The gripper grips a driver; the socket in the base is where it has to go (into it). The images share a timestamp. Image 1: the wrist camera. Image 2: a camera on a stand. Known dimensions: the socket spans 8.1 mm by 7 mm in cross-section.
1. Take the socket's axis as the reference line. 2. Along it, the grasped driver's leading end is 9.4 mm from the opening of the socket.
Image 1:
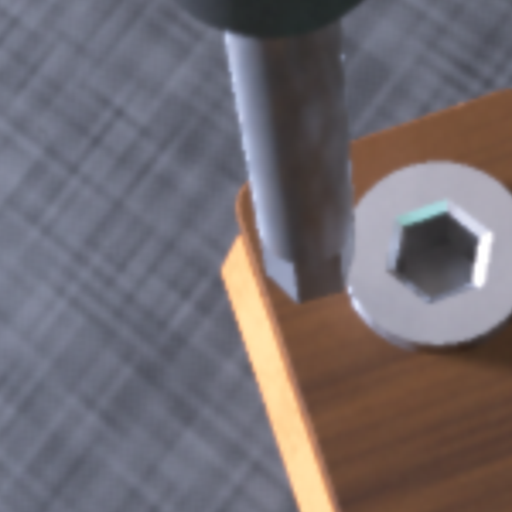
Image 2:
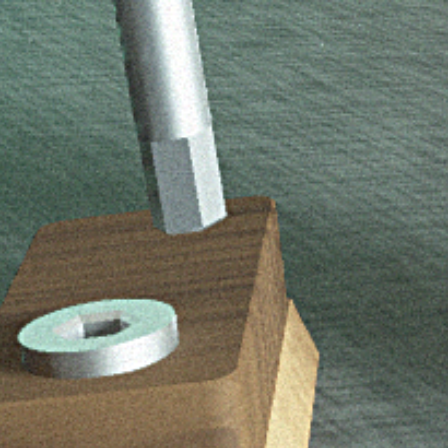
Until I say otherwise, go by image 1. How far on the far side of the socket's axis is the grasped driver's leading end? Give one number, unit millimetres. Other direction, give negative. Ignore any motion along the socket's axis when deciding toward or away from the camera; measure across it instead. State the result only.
-3
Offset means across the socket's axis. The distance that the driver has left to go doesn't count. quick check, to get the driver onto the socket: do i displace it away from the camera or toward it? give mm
away from the camera, 3 mm
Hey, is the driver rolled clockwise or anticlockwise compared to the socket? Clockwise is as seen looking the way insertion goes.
clockwise
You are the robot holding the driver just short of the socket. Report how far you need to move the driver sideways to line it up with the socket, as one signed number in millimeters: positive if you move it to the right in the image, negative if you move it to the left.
+11 mm
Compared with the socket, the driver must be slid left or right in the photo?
Right
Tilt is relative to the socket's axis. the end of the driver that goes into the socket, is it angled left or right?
left
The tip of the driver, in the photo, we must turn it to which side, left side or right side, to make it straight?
right
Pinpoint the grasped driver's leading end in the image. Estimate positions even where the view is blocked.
[311, 263]
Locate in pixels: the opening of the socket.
[438, 251]
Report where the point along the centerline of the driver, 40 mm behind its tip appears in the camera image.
[286, 56]
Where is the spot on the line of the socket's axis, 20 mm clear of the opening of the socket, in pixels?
[431, 166]
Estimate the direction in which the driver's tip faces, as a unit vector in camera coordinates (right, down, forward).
[0.01, 0.48, 0.88]
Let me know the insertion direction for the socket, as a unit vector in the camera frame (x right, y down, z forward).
[0.05, 0.46, 0.89]
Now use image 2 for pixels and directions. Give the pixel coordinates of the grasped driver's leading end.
[190, 224]
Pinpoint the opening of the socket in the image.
[96, 324]
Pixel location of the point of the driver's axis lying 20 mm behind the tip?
[157, 33]
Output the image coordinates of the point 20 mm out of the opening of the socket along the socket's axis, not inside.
[69, 140]
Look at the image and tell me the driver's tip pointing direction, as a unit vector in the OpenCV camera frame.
[0.24, 0.89, 0.38]
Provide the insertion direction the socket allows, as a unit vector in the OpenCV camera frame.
[0.20, 0.90, 0.39]
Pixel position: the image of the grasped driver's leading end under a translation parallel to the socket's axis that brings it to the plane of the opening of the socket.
[201, 311]
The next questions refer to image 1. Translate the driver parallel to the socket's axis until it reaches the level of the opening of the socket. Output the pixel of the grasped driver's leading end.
[319, 298]
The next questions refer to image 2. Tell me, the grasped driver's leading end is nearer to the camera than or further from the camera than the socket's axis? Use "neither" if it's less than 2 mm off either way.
neither
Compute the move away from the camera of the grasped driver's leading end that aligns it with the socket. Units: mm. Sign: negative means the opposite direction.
1
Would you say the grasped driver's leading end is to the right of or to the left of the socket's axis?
right
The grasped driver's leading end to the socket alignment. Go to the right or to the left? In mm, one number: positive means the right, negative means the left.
-11
